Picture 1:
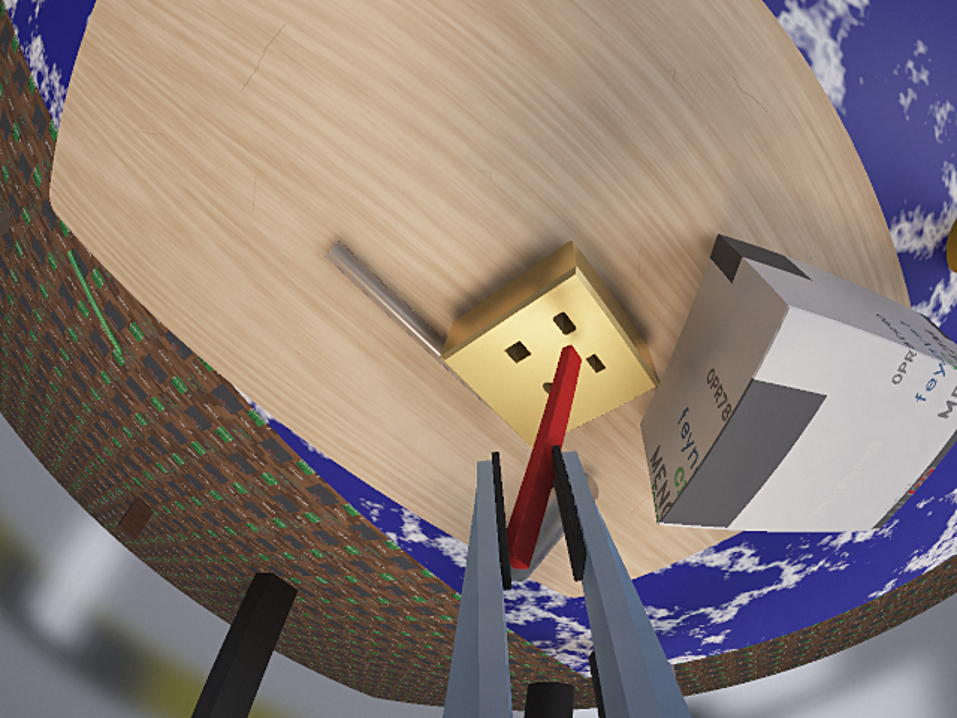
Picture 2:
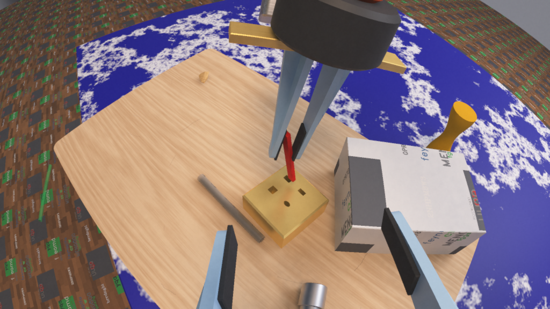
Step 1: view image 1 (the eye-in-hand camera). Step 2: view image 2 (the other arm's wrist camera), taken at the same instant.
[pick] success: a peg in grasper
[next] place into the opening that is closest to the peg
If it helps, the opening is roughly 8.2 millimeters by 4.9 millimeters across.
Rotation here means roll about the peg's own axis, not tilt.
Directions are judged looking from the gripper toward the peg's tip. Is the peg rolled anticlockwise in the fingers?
Yes

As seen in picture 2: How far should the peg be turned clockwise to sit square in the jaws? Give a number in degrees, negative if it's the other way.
33.2

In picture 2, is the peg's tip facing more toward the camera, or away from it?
Away
